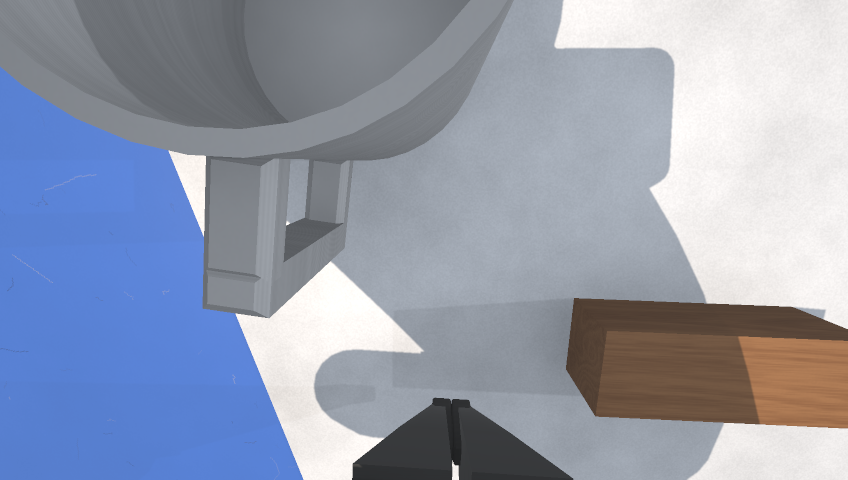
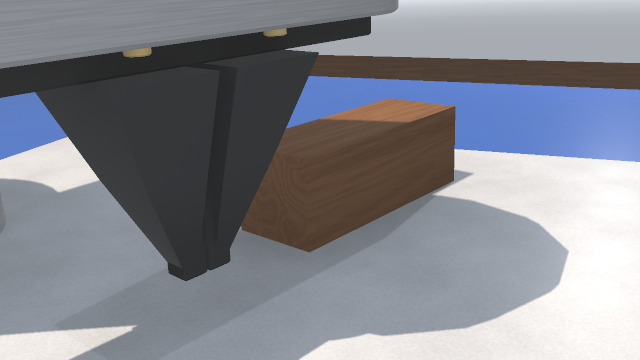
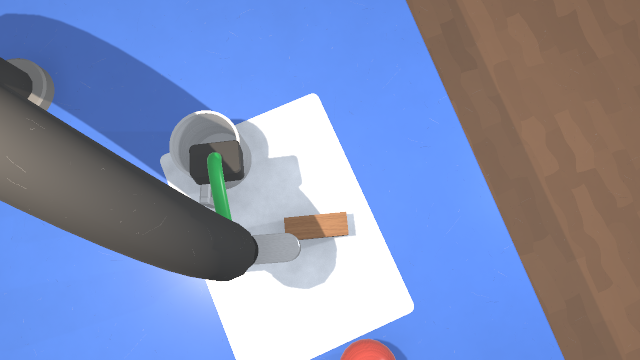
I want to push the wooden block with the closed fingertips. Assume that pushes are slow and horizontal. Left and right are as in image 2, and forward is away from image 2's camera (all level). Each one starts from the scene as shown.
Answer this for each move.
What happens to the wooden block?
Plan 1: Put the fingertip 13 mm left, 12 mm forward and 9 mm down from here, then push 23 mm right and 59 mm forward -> It slides, and turns clockwise by about 15° (seen from above).
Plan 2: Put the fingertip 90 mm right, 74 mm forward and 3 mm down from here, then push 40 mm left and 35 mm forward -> It slides, and turns counterclockwise by about 40° (seen from above).
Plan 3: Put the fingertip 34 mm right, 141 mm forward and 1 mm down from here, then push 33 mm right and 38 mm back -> It slides, and turns clockwise by about 30° (seen from above).
